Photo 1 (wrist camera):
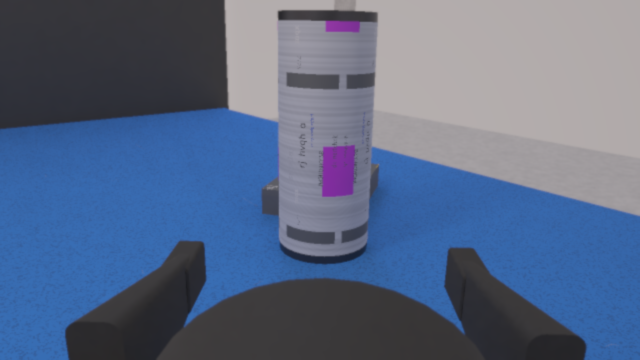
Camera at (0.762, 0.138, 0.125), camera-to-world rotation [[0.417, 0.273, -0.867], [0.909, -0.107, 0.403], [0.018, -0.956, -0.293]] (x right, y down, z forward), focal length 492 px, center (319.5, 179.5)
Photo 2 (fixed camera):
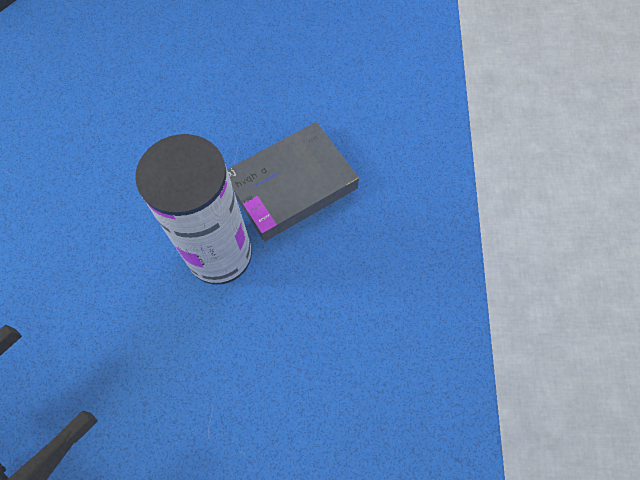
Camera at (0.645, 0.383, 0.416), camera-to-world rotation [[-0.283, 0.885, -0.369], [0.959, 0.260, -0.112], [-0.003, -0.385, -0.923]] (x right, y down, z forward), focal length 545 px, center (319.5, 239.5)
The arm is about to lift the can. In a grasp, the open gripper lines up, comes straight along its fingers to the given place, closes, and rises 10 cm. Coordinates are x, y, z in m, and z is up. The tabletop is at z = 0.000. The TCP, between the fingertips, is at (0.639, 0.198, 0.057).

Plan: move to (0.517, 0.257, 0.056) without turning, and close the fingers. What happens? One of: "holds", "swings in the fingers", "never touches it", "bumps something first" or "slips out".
holds

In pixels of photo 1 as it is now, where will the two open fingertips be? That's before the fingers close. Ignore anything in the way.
(264, 154) and (392, 157)

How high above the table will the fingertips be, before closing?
0.056 m
